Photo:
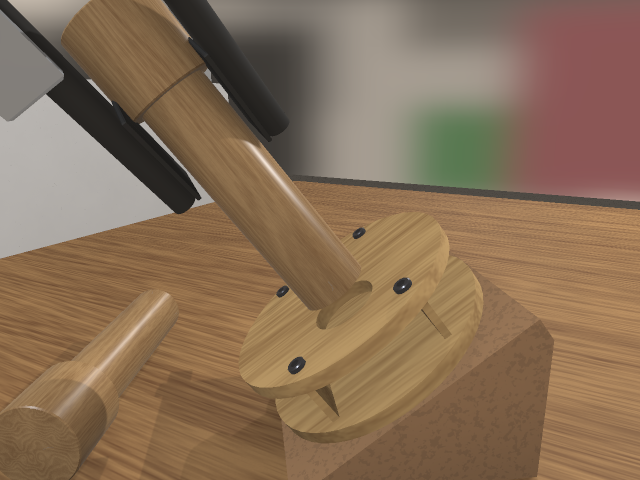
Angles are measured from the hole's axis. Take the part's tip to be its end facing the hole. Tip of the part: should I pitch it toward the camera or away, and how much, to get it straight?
Away, 2°
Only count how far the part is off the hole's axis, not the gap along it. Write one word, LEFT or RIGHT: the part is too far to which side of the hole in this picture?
RIGHT
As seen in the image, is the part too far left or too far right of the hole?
Too far right
